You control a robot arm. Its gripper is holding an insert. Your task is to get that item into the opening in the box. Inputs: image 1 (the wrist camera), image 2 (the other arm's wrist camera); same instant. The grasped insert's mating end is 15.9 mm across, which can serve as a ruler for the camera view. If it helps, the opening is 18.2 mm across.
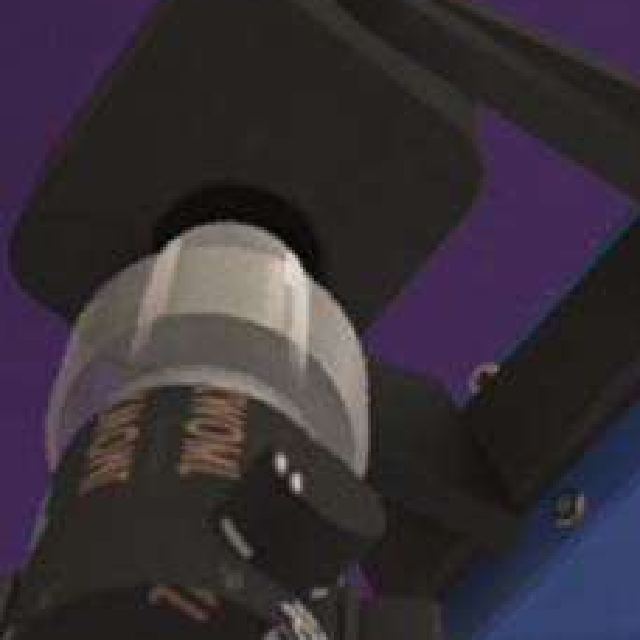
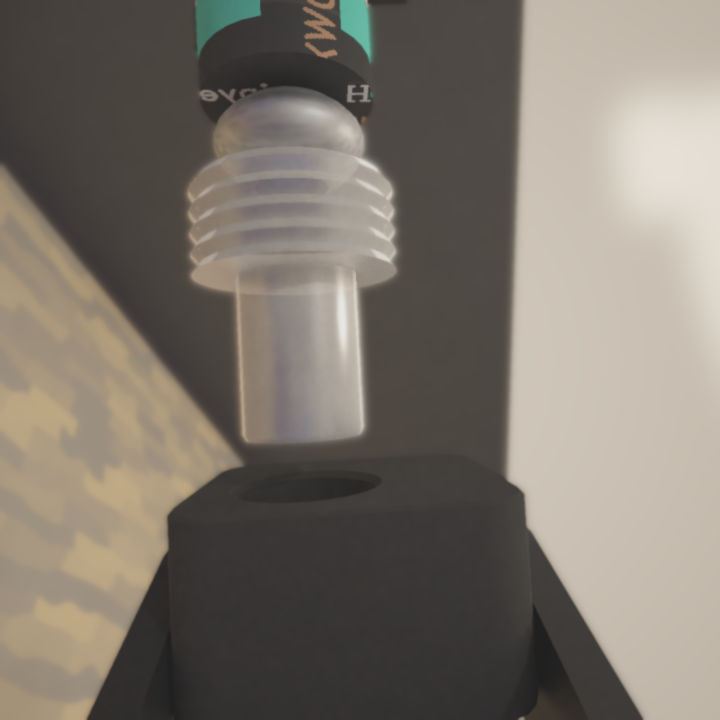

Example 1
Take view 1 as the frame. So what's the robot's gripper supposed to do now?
It's lined up and straight, so slide it straight in.
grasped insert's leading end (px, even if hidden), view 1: [227, 297]
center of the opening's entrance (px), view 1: [231, 273]
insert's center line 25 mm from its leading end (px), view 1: [210, 408]
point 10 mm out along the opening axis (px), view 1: [225, 312]
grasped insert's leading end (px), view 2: [304, 436]
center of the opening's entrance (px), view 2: [306, 484]
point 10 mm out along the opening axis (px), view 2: [302, 408]
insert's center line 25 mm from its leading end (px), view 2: [295, 249]
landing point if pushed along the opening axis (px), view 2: [306, 484]
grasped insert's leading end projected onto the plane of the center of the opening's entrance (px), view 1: [231, 273]
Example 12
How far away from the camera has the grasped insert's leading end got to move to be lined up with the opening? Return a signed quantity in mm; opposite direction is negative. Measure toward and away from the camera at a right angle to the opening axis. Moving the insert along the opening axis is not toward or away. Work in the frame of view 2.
0.0
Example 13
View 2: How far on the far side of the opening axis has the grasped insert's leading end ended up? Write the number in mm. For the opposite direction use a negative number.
0.0
